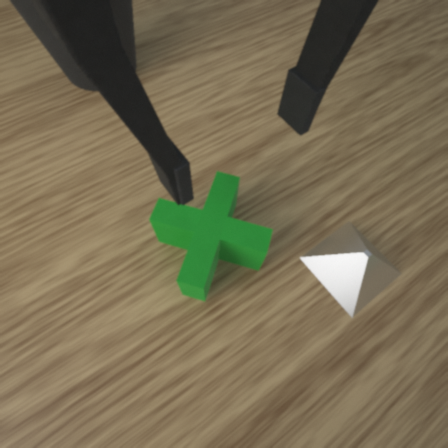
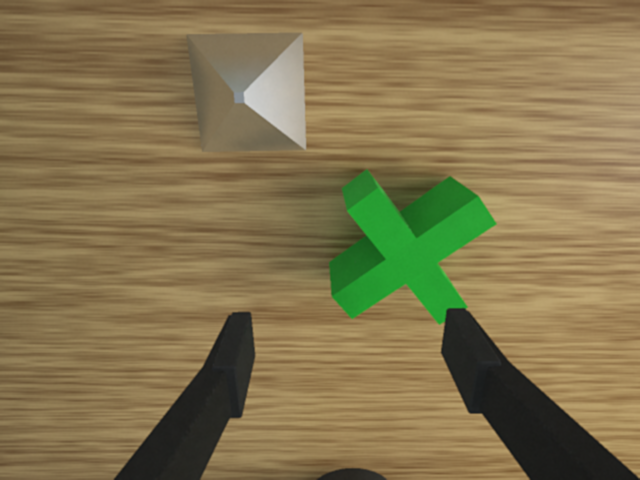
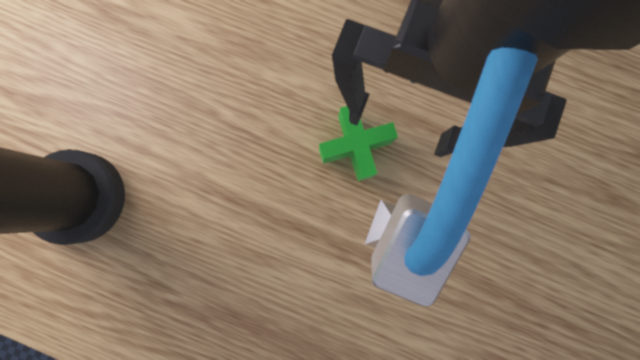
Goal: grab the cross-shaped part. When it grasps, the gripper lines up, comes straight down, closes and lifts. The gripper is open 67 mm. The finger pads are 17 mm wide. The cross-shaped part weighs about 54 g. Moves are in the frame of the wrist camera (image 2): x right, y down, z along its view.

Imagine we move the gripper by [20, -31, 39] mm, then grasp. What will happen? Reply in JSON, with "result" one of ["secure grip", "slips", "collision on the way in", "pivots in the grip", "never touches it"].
{"result": "secure grip"}
